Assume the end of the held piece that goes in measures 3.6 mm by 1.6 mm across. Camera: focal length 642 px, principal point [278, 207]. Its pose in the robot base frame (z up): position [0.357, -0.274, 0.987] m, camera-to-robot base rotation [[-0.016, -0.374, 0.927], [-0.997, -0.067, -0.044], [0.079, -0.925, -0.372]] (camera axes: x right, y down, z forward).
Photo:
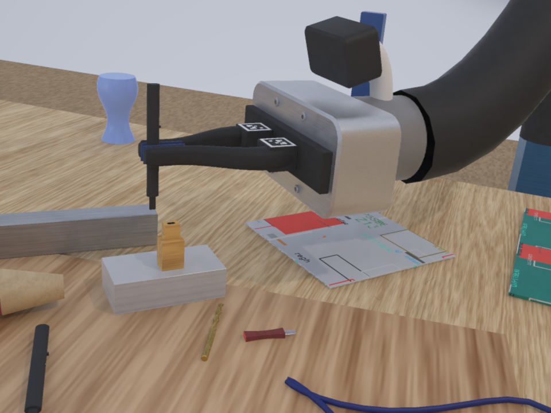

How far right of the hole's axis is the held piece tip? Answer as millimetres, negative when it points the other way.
-9.9

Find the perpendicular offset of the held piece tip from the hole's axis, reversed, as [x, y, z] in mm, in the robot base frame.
[-10.3, -11.6, 0.0]

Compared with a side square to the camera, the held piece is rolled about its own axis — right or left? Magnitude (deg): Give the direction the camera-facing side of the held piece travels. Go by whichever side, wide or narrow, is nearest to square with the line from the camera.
Hard to tell from this view: probably between 26.0 degrees left and 44.0 degrees right. A closer look or another angle would help.

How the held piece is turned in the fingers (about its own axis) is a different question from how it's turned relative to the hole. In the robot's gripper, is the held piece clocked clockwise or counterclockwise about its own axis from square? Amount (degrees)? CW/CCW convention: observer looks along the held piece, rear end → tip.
Hard to tell from this view: probably between 16.0 degrees clockwise and 53.0 degrees counterclockwise. A closer look or another angle would help.

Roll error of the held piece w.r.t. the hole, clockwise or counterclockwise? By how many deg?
Hard to tell from this view: somewhere between 53.0 degrees clockwise and 17.0 degrees counterclockwise. A closer look or another angle would help.

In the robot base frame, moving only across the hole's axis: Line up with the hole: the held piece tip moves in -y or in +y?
-y

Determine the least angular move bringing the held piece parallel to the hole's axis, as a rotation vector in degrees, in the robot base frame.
[0, 0, 0]

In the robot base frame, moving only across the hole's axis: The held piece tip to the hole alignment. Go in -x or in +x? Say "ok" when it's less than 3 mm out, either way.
-x

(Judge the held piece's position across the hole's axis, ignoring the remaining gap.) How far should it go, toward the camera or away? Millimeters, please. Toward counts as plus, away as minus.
+11.8 mm

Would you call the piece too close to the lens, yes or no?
No

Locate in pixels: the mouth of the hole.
[171, 223]

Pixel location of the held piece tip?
[152, 209]

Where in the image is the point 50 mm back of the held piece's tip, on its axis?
[153, 119]

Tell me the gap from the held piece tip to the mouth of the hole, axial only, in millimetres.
3.0 mm

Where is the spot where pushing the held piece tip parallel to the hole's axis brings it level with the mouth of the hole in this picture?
[152, 214]
